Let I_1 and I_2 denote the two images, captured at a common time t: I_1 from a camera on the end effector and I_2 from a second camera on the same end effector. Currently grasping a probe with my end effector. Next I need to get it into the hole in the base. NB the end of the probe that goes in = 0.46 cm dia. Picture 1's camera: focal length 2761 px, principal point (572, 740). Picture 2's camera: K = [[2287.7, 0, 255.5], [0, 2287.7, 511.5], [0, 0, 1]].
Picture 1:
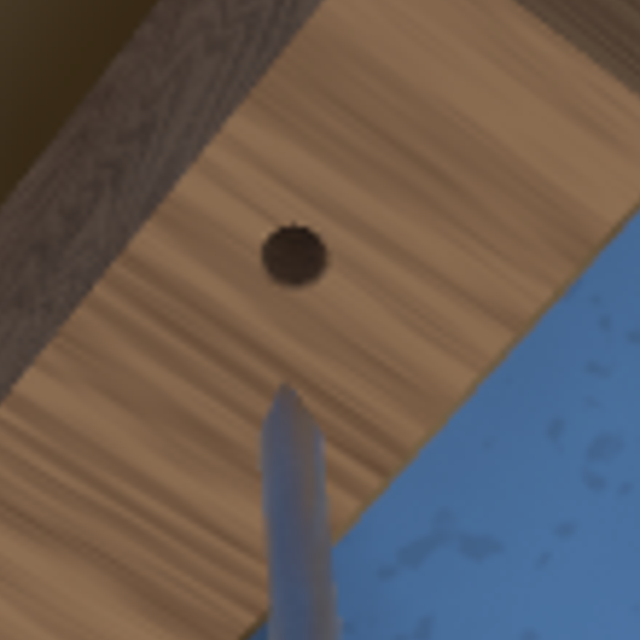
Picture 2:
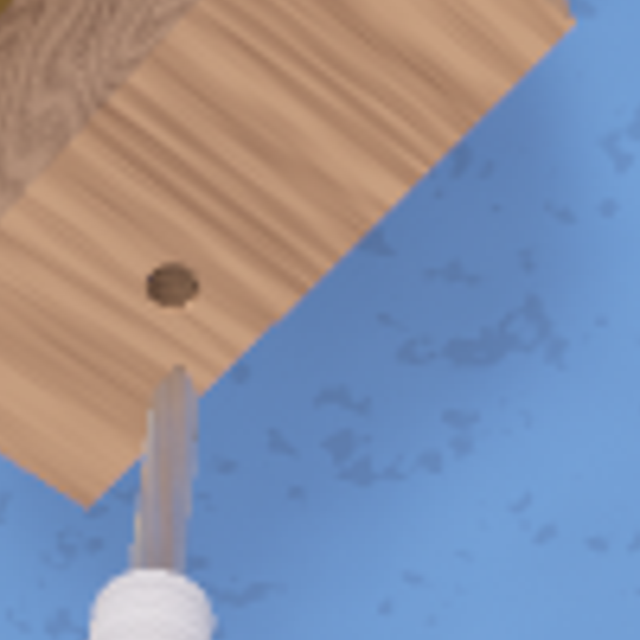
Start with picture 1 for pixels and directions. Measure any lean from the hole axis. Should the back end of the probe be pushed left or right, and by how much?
Left, 5°

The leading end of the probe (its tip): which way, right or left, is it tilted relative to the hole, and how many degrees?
Left, 5°

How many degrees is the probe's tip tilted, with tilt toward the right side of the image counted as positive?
-5°

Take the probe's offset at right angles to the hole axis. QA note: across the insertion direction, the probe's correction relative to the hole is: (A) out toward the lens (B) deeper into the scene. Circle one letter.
A

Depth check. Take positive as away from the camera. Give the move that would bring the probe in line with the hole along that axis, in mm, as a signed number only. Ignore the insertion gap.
-2

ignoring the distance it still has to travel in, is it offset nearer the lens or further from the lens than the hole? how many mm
further from the lens, 2 mm

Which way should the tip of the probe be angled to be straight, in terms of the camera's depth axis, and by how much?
Away from the camera, 4°
